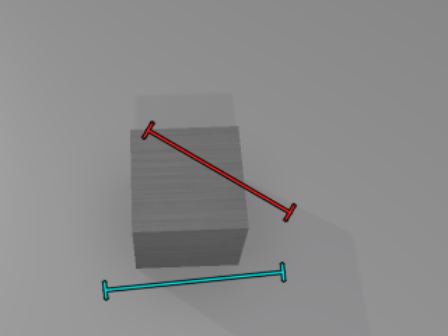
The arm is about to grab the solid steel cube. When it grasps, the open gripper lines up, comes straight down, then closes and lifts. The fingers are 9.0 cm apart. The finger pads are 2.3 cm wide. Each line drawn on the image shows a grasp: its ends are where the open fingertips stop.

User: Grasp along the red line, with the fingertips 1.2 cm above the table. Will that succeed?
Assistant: No.
